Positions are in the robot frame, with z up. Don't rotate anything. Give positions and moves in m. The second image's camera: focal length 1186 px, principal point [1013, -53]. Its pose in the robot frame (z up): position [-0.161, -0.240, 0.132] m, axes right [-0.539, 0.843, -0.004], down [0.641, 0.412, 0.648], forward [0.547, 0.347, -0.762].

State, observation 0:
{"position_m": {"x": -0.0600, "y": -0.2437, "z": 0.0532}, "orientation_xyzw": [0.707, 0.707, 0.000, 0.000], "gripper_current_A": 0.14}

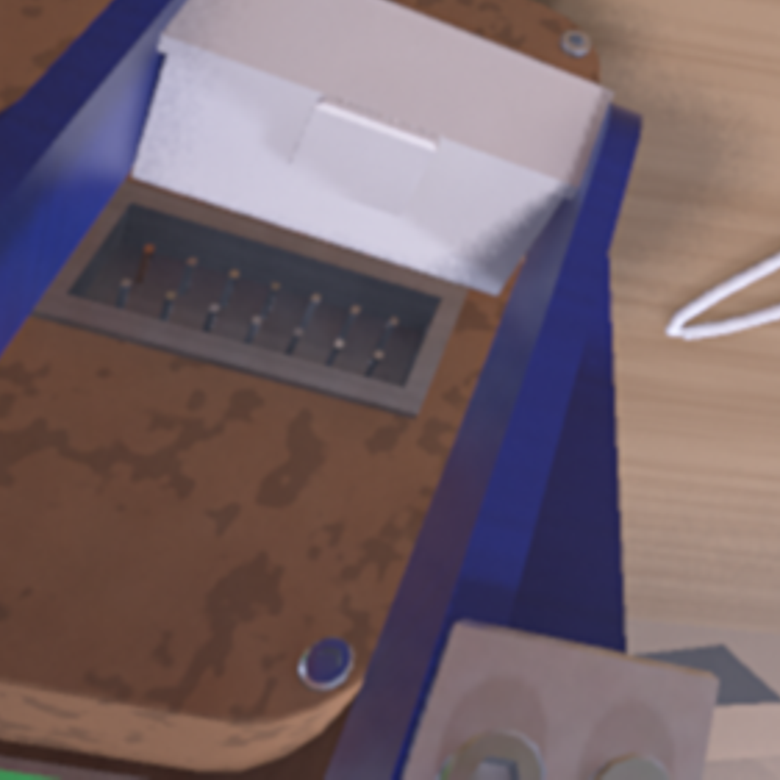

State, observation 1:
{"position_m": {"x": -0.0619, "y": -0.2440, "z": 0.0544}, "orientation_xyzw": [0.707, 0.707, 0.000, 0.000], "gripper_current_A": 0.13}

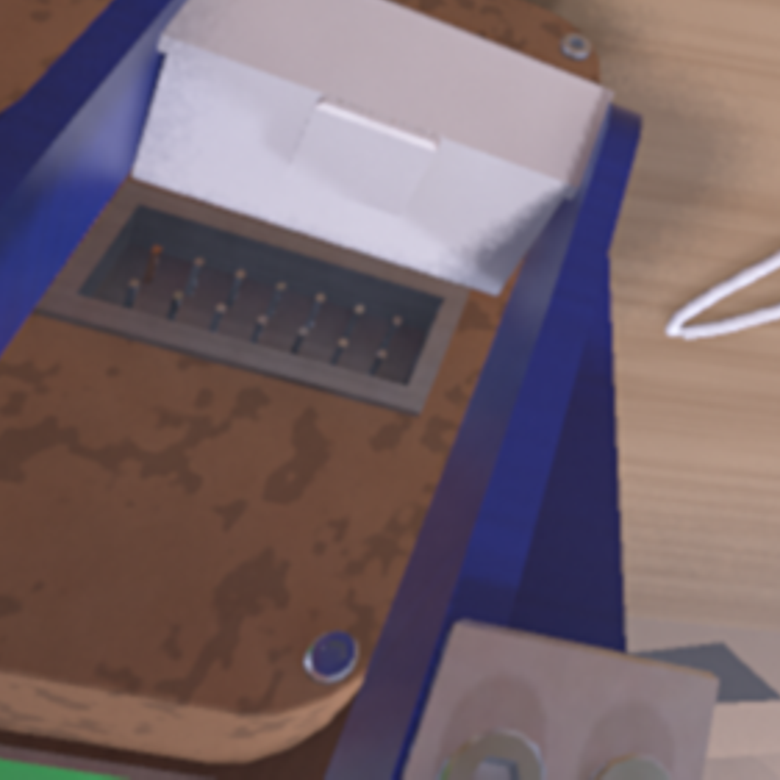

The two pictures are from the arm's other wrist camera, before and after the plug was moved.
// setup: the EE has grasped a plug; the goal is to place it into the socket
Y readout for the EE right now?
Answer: -0.2440
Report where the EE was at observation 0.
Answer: {"x": -0.0600, "y": -0.2437, "z": 0.0532}
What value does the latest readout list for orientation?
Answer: [0.707, 0.707, 0.000, 0.000]
